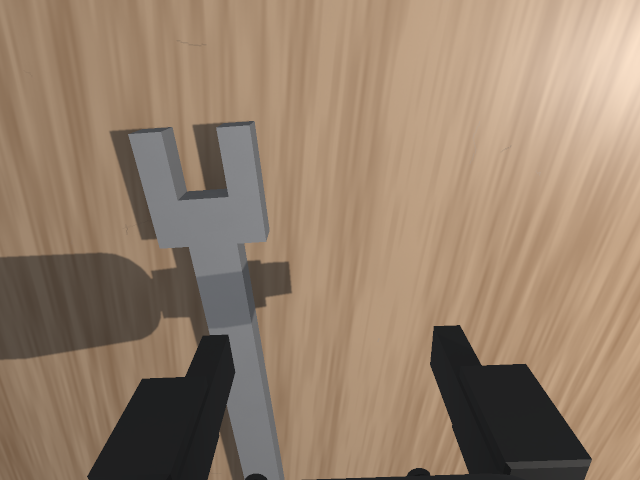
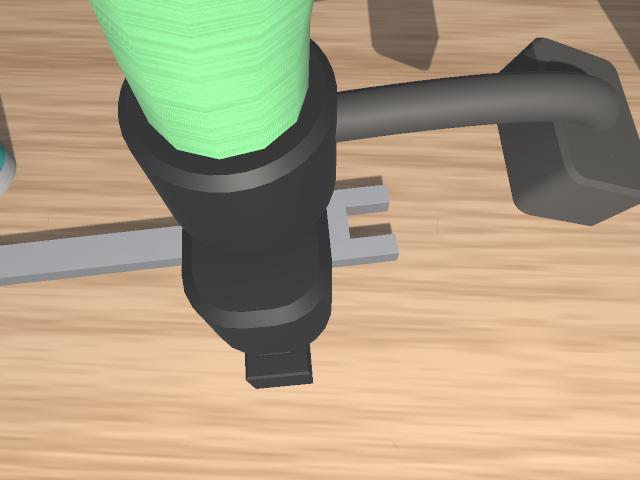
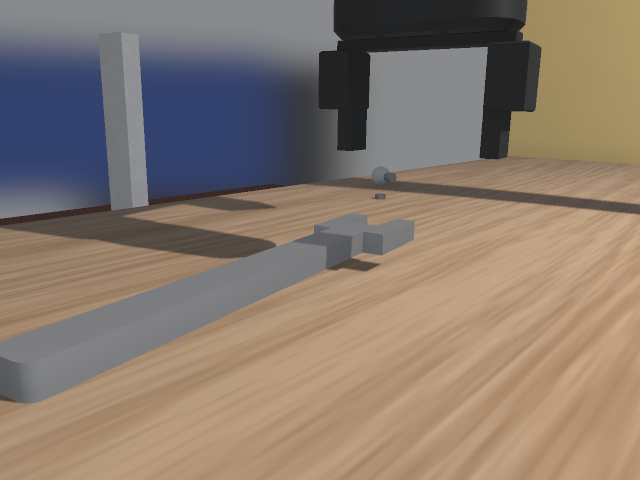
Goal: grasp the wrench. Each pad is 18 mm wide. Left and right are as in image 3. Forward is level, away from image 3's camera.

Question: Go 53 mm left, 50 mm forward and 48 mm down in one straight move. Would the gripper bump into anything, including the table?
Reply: No
